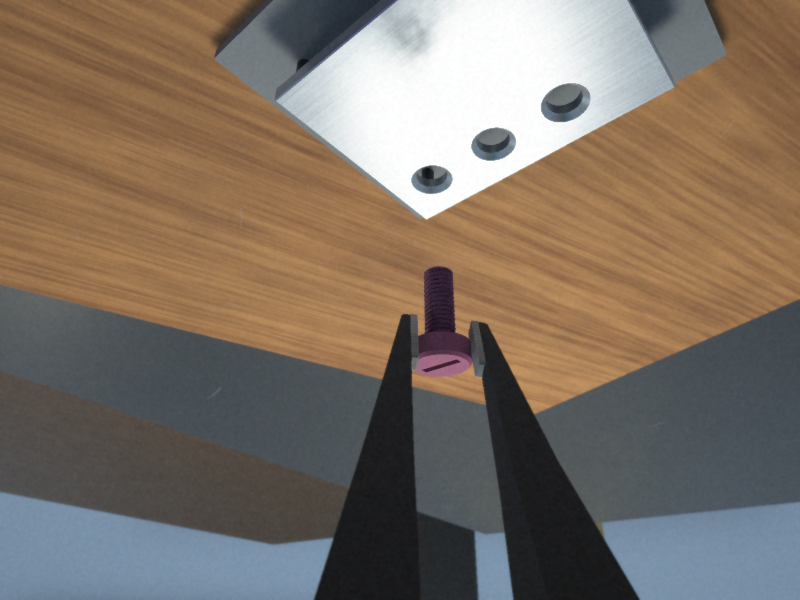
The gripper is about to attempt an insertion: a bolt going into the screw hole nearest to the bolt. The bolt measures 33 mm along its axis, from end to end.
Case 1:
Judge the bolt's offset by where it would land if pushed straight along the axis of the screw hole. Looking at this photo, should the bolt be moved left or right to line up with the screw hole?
It should be moved left.
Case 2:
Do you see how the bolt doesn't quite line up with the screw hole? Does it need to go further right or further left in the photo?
It needs to go further left.
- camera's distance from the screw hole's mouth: 21.7 cm
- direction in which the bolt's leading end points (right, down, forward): [0.00, -0.87, 0.49]
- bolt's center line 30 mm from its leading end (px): (440, 356)
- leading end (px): (438, 273)
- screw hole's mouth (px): (431, 180)
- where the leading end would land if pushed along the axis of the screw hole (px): (435, 181)
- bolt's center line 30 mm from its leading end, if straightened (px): (441, 355)
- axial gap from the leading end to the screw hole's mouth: 40.9 mm
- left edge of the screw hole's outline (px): (416, 180)
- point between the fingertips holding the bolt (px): (443, 323)
